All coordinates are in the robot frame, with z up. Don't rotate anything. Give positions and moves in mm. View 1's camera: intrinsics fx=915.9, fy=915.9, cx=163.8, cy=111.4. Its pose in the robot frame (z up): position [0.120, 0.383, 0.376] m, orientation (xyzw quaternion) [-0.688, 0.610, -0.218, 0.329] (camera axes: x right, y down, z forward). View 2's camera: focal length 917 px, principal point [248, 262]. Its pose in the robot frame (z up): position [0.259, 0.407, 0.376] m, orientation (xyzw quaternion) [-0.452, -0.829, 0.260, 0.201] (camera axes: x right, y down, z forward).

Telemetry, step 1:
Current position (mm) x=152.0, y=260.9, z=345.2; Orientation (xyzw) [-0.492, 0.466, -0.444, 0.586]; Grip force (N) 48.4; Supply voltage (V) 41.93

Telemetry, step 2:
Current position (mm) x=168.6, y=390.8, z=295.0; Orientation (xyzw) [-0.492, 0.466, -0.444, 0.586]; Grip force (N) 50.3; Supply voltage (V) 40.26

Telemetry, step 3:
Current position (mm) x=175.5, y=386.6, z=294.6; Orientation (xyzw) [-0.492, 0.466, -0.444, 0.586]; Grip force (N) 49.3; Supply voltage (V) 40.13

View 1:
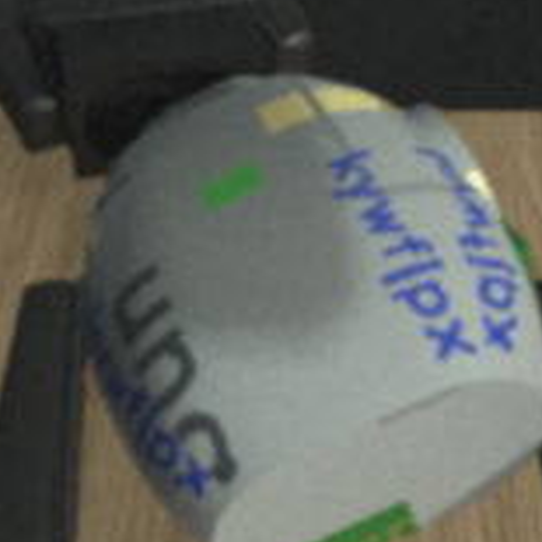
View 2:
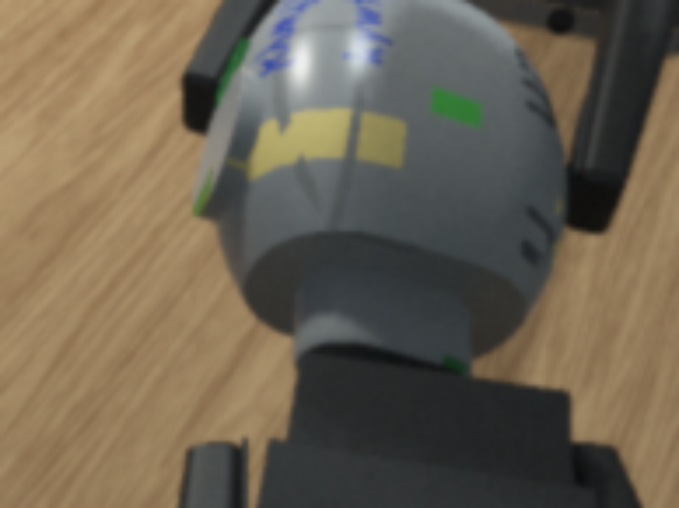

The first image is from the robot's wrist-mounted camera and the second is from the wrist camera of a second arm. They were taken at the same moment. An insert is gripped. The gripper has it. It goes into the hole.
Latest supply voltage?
40.13 V

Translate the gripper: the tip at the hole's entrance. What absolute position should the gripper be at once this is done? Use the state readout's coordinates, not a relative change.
x=176.9, y=392.0, z=294.5

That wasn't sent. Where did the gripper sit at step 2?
x=168.6, y=390.8, z=295.0
